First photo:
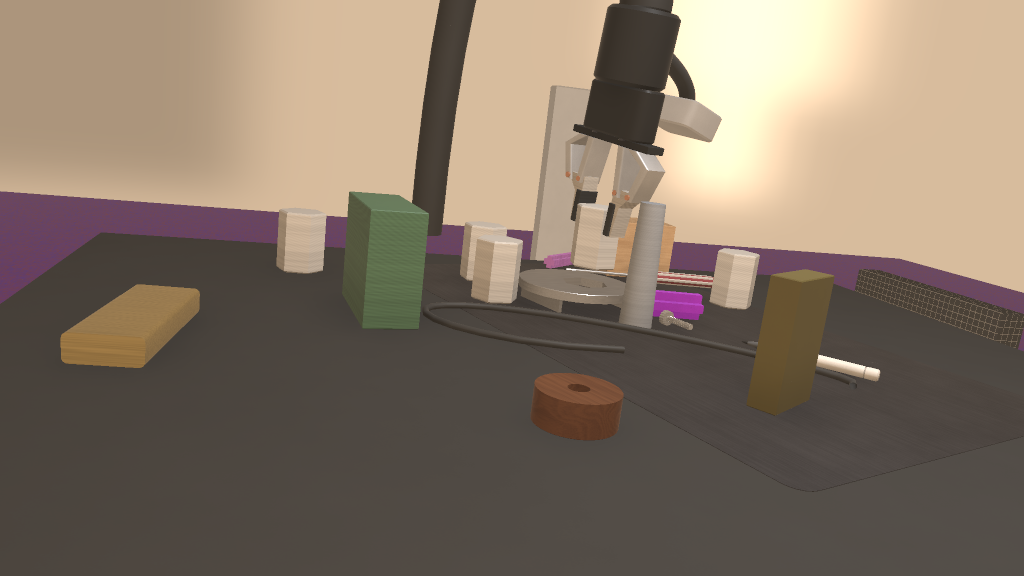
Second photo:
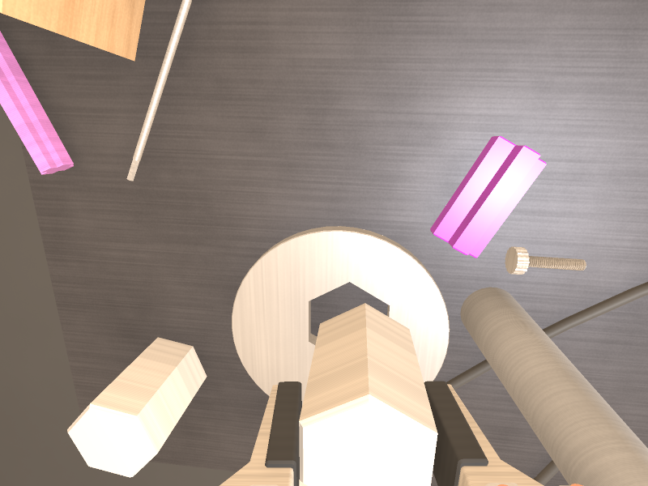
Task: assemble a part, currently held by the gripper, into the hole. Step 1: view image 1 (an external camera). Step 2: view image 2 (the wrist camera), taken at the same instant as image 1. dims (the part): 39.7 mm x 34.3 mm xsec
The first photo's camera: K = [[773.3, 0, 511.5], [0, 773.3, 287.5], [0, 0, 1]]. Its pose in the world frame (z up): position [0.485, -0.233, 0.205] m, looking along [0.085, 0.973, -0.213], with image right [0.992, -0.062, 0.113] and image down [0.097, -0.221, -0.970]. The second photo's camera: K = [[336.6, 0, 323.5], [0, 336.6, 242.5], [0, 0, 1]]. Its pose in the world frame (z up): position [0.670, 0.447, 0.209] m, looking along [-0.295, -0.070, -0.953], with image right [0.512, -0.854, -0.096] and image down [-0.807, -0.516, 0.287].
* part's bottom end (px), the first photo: [591, 266]
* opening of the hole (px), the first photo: [584, 282]
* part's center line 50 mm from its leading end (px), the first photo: [599, 207]
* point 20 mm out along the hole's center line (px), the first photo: [587, 259]
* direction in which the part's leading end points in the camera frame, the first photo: [-0.12, 0.97, 0.21]
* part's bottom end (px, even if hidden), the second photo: [362, 346]
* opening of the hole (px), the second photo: [348, 324]
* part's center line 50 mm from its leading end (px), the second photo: [365, 458]
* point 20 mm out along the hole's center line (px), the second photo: [346, 350]
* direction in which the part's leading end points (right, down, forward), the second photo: [0.10, -0.28, 0.95]
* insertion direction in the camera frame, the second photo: [0.10, -0.29, 0.95]
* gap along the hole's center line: 16 mm
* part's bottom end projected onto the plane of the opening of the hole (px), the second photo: [362, 326]
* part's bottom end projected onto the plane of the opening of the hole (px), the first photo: [589, 284]
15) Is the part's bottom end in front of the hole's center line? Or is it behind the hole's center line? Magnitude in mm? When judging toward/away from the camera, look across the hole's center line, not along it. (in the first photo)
in front, 5 mm
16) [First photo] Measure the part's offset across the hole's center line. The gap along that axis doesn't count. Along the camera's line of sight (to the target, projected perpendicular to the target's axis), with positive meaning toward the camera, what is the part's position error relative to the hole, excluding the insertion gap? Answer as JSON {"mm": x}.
{"mm": 5}
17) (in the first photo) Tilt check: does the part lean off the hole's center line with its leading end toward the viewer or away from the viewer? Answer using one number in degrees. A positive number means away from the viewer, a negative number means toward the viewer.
0
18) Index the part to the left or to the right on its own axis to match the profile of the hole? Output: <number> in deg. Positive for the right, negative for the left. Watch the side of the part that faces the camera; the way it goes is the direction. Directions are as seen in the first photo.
0
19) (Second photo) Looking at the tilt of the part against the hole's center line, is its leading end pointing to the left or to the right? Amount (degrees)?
0°
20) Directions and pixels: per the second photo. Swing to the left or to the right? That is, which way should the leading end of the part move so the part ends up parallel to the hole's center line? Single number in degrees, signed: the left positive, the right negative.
0
